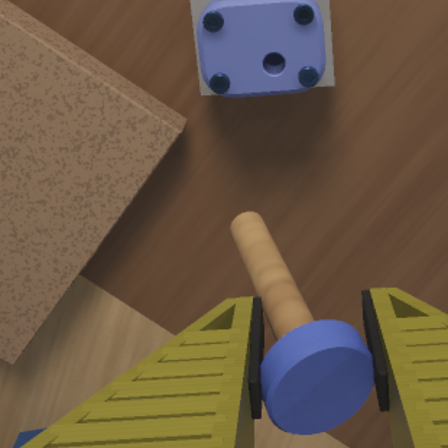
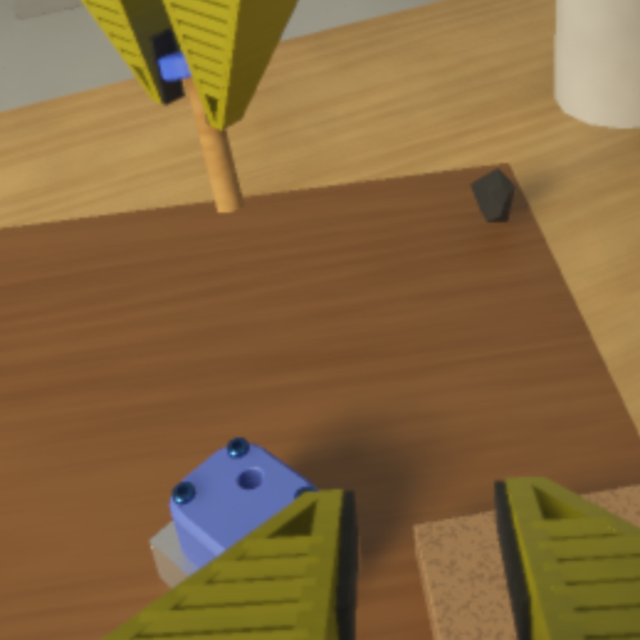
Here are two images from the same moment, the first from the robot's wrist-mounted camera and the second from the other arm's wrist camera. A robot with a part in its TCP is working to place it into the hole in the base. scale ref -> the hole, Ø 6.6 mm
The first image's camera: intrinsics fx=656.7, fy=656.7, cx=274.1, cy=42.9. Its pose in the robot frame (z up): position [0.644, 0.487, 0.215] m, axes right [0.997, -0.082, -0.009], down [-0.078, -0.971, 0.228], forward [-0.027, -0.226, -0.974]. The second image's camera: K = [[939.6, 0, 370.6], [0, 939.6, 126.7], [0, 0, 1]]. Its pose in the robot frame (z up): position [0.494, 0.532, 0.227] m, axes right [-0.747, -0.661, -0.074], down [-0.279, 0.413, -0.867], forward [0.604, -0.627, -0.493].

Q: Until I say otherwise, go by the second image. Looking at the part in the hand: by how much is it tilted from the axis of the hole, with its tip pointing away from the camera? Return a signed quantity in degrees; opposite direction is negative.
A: -20
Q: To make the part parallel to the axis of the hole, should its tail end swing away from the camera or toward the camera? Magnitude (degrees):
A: 20 deg toward
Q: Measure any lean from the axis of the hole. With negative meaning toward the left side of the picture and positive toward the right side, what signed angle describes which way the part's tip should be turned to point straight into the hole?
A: -3°
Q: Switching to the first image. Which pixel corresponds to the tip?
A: (246, 226)
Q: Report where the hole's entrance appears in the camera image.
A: (274, 64)
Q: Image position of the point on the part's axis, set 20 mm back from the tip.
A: (285, 308)
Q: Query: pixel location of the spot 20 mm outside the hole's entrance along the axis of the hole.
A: (273, 84)
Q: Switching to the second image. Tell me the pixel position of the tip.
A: (231, 208)
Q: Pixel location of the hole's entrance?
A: (250, 478)
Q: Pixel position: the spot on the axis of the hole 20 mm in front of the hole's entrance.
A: (239, 422)
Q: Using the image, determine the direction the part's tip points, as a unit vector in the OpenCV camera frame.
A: [0.20, 0.96, 0.19]
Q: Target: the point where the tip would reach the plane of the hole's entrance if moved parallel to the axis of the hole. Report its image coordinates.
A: (278, 472)
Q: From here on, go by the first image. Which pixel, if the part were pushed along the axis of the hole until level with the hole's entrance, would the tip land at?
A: (261, 84)
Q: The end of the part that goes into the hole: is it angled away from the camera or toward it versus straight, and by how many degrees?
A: Toward the camera, 6°
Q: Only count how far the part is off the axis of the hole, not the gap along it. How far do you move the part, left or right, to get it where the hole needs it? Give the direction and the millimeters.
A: 3.4 mm right
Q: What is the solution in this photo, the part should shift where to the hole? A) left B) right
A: B
